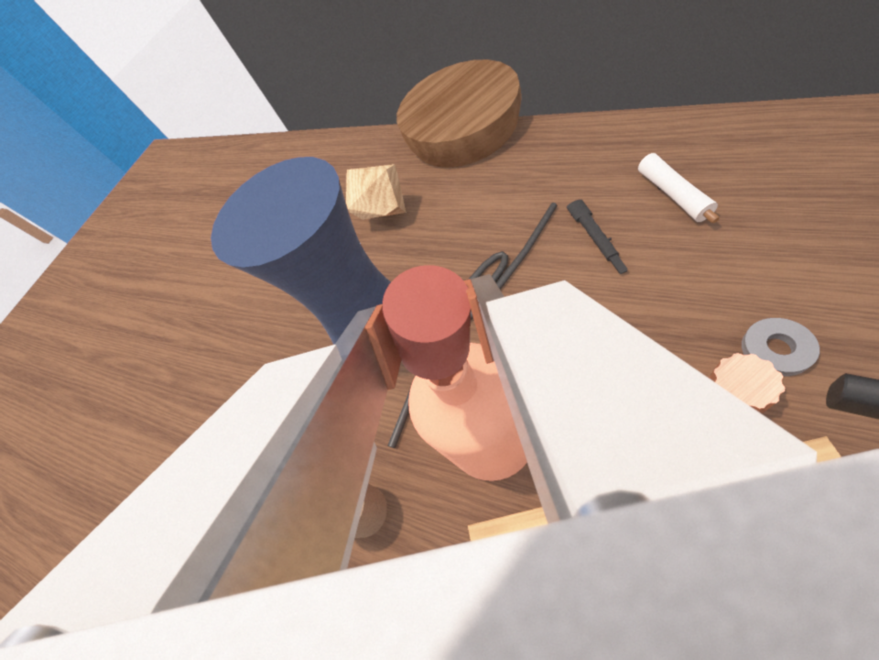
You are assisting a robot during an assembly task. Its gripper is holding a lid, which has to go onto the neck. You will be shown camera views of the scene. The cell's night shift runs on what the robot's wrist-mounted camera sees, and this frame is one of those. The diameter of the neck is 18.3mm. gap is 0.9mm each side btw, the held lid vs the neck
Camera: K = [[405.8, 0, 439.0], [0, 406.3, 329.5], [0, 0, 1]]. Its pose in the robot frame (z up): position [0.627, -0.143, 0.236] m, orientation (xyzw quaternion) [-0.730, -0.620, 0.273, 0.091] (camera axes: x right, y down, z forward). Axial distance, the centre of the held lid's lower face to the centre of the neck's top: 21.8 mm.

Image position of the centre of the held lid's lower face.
[434, 346]
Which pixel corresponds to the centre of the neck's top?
[444, 368]
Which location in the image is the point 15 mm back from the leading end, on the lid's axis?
[430, 326]
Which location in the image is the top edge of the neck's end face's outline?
[444, 347]
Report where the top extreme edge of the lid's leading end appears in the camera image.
[434, 314]
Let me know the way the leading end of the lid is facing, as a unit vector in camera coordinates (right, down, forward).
[0.06, 0.44, 0.90]
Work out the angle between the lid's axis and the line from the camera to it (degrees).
24
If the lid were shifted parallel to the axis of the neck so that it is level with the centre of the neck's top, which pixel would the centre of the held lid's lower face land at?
[450, 371]
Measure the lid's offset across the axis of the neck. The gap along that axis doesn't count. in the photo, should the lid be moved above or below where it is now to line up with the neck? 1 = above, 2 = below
1
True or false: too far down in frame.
True
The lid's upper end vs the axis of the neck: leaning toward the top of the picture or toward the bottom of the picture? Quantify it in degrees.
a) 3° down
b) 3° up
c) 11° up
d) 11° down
a
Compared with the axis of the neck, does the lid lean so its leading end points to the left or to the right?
Left
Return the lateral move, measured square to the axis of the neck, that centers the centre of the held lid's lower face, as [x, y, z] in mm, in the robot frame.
[-1.8, -2.4, 0.0]
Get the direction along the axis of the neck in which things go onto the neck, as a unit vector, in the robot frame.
[0.00, 0.00, -1.00]
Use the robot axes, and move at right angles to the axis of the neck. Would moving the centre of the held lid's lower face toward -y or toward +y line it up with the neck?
-y
